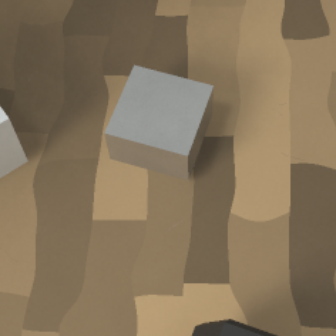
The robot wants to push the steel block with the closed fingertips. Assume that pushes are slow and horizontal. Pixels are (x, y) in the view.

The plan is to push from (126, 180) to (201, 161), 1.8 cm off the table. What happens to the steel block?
It slides, and turns counterclockwise by about 25° (seen from above).
